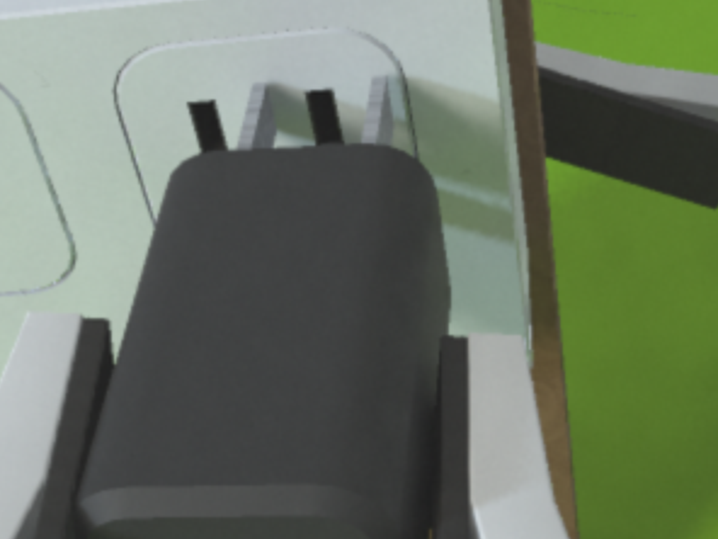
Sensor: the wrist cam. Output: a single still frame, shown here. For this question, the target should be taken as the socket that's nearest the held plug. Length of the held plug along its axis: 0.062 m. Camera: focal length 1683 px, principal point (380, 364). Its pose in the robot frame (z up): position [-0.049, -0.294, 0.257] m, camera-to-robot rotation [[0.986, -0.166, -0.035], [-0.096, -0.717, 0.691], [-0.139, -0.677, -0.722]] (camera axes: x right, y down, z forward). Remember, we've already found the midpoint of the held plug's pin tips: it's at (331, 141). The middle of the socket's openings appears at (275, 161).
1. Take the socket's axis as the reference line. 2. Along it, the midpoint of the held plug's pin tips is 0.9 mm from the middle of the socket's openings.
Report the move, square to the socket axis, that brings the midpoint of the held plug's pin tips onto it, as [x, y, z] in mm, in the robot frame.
[-6.7, 0.8, -2.8]
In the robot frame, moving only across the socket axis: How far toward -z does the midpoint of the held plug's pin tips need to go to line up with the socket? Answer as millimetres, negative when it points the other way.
2.8
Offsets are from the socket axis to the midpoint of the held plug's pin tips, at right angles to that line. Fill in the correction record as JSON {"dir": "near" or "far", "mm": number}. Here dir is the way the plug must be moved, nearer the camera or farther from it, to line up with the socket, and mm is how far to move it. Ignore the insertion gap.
{"dir": "far", "mm": 4.3}
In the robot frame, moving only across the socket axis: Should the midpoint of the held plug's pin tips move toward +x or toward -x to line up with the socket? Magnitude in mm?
-x, 6.7 mm
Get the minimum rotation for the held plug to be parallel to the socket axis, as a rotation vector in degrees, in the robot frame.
[2, 0, 4]
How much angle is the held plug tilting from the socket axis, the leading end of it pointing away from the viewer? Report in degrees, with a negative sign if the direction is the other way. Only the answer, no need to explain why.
1
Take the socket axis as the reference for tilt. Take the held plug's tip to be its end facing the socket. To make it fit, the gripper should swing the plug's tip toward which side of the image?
Left
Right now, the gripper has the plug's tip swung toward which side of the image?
Right
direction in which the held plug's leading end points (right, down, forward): [0.09, -0.71, 0.70]
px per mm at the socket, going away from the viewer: 7.0
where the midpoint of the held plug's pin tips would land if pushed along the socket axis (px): (332, 135)
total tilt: 4°
